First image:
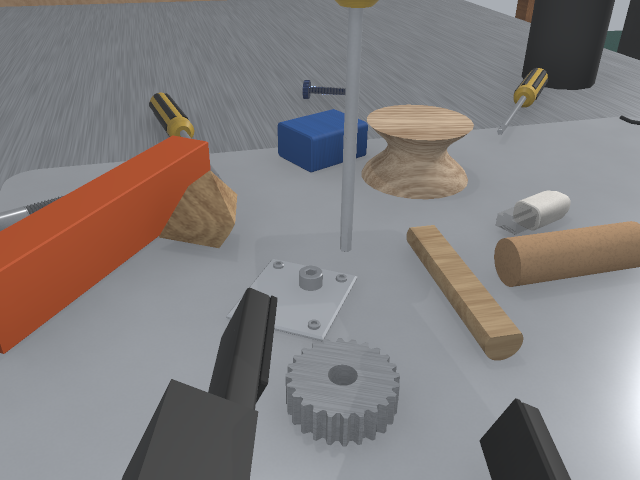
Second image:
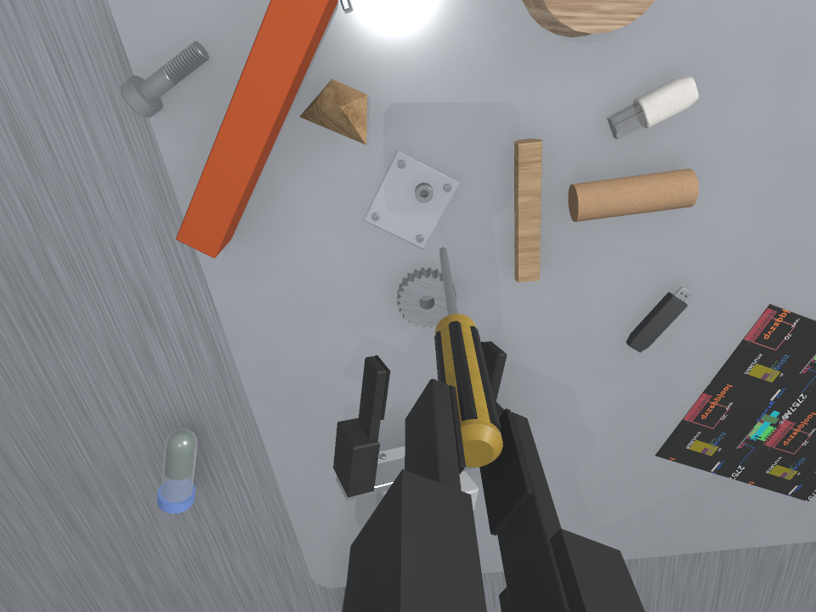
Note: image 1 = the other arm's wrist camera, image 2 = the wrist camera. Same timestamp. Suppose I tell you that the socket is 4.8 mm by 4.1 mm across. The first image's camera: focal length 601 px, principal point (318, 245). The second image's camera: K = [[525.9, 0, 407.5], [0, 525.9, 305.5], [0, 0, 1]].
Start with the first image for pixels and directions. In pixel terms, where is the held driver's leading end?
(345, 249)

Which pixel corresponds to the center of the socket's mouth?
(310, 271)

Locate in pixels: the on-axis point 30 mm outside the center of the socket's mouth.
(311, 206)

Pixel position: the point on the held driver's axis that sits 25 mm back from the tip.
(348, 186)

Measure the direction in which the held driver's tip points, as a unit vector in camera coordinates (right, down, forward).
[-0.01, 0.86, 0.52]

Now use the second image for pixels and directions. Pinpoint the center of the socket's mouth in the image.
(424, 194)

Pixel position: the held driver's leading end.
(442, 250)

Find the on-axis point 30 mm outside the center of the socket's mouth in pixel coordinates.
(425, 210)

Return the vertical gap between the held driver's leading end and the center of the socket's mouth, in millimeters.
24.2

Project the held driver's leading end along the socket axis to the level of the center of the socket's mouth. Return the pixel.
(440, 235)

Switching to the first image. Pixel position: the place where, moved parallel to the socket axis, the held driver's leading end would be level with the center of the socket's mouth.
(343, 304)

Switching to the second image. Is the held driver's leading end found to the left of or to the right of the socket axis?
Right

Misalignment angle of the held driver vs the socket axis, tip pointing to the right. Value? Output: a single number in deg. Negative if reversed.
0

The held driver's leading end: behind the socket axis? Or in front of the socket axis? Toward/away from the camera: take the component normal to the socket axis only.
Behind

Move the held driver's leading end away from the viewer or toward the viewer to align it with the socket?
Toward

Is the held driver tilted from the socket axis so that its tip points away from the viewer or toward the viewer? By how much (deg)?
0°

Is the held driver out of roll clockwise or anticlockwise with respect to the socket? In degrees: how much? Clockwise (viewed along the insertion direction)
Unclear from this view: probably between 23° clockwise and 8° anticlockwise. A closer look or another angle would help.

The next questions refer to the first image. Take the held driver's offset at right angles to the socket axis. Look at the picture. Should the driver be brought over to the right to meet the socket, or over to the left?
left

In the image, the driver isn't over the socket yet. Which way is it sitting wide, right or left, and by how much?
Right, 13.0 mm
